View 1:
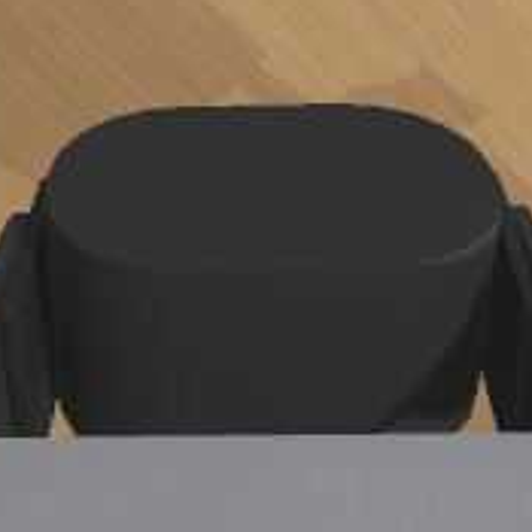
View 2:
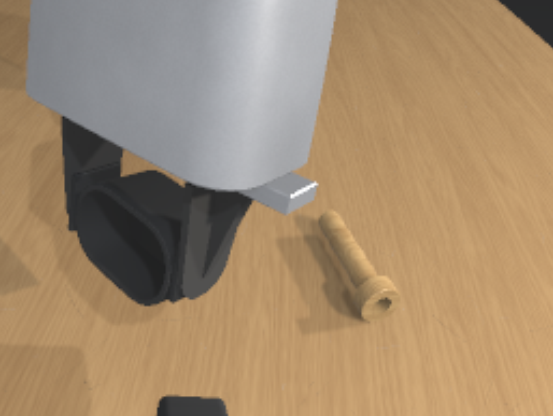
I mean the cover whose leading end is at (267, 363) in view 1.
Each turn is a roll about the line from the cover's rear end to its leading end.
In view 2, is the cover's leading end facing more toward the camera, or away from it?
toward
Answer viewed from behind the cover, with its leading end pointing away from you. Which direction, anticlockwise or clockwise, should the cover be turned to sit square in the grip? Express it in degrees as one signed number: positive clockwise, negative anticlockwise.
5.0
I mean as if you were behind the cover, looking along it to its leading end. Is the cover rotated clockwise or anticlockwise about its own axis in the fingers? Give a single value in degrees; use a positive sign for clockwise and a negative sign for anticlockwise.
-5.0
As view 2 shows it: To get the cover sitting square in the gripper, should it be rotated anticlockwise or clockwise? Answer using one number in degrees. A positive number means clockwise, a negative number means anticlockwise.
-5.0
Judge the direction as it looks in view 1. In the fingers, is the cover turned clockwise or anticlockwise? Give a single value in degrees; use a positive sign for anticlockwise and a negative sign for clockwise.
5.0
